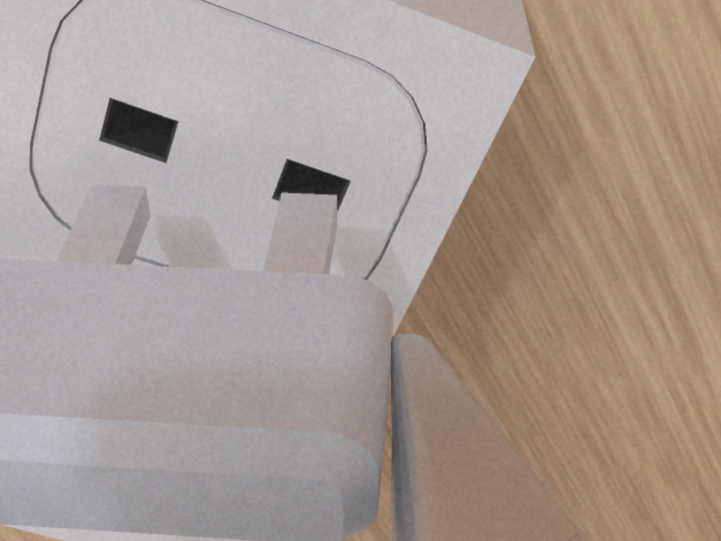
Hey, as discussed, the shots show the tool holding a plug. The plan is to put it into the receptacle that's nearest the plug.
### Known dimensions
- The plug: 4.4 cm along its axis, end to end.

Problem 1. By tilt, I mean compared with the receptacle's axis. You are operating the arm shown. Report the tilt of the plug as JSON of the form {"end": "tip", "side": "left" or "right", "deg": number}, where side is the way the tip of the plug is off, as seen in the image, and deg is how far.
{"end": "tip", "side": "right", "deg": 2}
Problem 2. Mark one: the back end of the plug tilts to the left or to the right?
left
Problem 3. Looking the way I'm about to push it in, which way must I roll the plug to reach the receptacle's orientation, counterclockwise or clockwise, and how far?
Clockwise, 21°.
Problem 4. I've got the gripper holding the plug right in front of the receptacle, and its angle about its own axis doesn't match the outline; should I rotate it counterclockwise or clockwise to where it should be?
Rotate it 21° clockwise.
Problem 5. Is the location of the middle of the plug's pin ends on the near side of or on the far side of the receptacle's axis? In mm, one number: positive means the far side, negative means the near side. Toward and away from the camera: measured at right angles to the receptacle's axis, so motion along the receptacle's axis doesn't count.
0.0
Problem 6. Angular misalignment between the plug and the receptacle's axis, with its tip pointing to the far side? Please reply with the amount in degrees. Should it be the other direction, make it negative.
-6
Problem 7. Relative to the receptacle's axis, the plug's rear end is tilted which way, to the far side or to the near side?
far side
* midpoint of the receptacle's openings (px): [226, 160]
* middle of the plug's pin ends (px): [215, 201]
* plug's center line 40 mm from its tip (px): [133, 468]
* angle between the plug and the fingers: 17°
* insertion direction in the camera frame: [0.02, -0.63, 0.78]
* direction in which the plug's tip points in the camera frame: [0.08, -0.69, 0.72]
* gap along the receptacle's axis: 9.5 mm
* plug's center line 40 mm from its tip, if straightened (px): [154, 443]
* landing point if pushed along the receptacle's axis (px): [226, 160]
